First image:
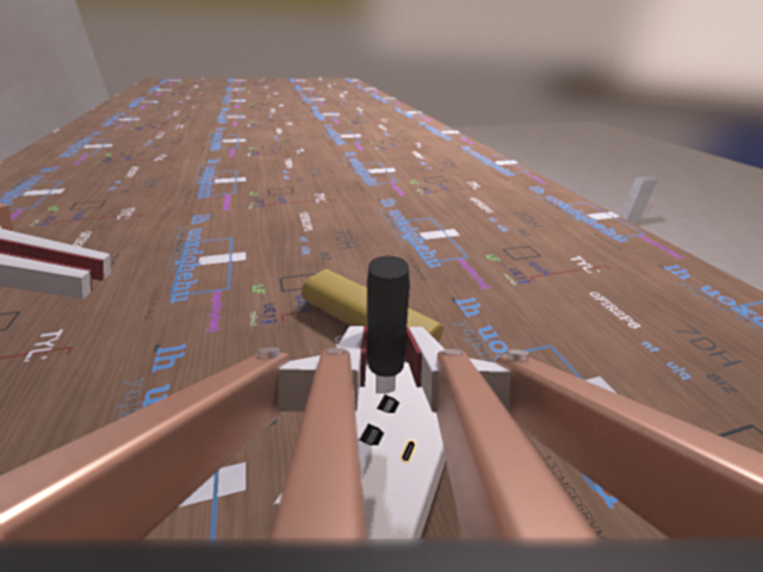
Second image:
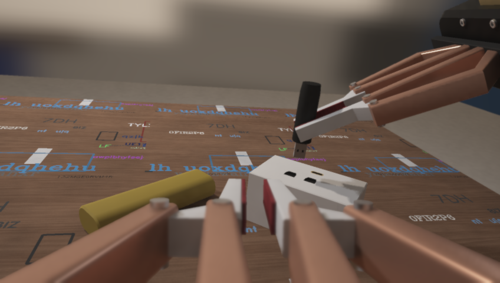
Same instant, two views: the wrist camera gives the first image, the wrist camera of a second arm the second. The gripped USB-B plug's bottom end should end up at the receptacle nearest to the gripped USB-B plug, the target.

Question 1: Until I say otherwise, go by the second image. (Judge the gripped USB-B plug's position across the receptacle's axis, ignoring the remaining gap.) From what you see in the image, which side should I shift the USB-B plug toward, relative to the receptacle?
The left
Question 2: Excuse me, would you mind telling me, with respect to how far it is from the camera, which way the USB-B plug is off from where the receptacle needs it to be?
Too near the camera
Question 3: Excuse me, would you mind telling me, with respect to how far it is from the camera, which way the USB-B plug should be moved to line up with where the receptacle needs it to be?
Farther from the camera
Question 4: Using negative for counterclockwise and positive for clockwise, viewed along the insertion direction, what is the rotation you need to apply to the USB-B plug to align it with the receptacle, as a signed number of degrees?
+25°
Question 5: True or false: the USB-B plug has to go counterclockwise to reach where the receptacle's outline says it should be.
False.
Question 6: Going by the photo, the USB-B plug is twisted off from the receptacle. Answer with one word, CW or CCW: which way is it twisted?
CCW
